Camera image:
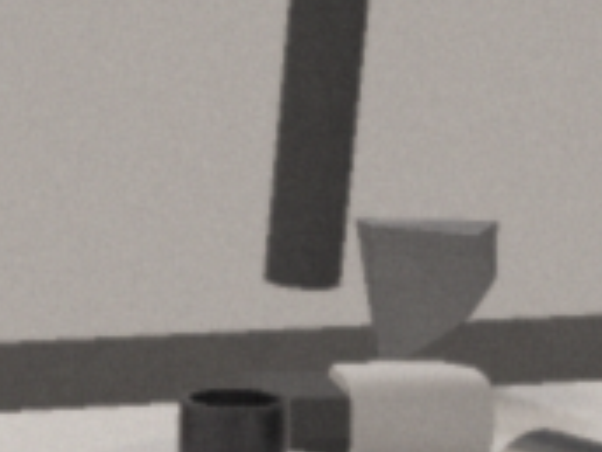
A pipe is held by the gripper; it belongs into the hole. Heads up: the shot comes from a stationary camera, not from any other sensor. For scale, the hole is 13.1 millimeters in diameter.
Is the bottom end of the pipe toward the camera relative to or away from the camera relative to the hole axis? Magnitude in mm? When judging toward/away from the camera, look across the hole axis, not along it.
Unclear from this view: somewhere between 40.0 mm away and 50.0 mm away. I'd look again from closer, or from another side.
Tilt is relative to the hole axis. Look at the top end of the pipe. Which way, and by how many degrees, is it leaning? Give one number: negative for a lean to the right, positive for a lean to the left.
-3°
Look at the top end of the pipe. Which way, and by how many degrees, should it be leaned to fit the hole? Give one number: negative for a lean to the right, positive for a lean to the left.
+3°
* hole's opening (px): [233, 398]
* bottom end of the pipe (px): [302, 281]
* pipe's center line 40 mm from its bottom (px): [326, 25]
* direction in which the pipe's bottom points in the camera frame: [-0.07, 0.96, 0.28]
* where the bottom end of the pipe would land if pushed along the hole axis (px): [300, 341]
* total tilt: 4°
